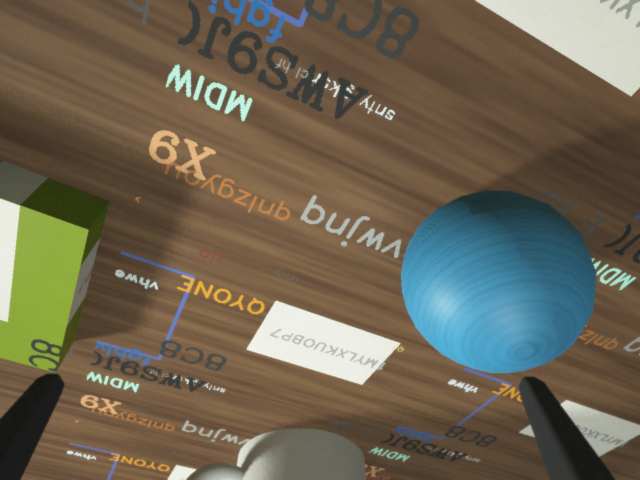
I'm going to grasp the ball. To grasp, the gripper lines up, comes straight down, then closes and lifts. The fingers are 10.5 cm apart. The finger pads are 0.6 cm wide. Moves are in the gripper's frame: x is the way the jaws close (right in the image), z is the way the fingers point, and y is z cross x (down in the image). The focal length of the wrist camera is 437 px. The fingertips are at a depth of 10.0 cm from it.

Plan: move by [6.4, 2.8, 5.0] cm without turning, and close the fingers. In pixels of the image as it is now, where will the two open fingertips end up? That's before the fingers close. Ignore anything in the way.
[335, 307] and [630, 309]

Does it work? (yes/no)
yes

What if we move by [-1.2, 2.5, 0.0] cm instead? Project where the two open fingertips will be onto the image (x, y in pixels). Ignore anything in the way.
[50, 435] and [447, 438]
